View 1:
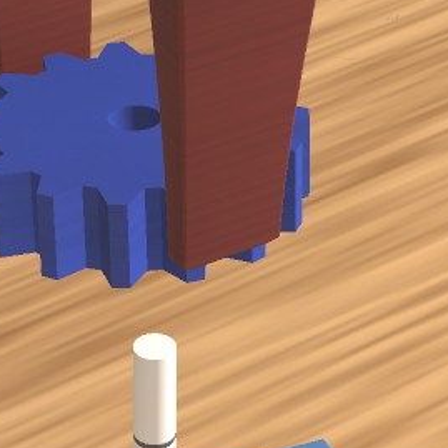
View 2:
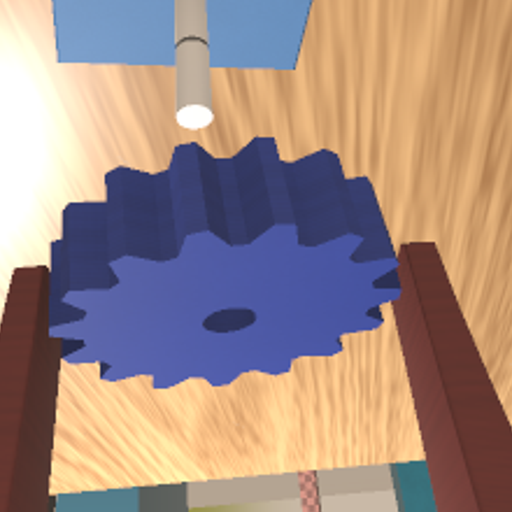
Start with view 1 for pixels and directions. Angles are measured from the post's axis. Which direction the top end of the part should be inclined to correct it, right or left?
It should be inclined to the right.
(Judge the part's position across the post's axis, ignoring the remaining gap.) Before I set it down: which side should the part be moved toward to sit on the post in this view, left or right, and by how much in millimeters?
Right, 2.3 millimeters
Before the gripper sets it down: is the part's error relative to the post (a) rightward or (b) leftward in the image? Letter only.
b
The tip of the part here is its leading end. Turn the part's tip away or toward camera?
away
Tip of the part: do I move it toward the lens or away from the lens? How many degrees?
Away from the lens, 5°
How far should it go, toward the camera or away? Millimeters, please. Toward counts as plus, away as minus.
+1.5 mm
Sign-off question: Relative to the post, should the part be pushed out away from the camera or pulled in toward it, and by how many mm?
In toward the camera, 1.5 mm
